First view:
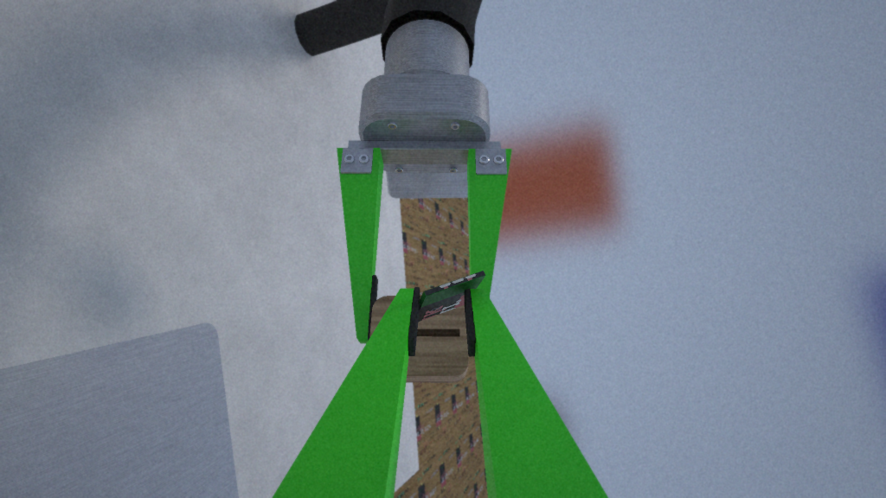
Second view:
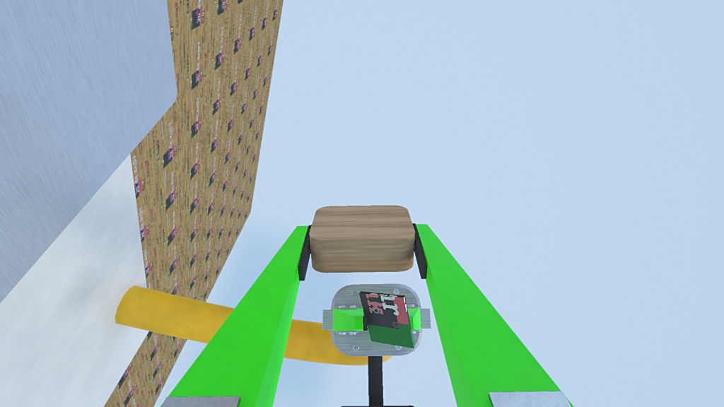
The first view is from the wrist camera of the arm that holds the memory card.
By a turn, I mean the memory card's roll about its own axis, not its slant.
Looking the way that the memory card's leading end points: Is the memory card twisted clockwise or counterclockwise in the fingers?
counterclockwise
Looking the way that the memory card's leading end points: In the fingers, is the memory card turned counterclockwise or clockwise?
counterclockwise
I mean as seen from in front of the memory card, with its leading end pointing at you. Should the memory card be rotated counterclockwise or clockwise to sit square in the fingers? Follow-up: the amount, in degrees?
counterclockwise, 24 degrees
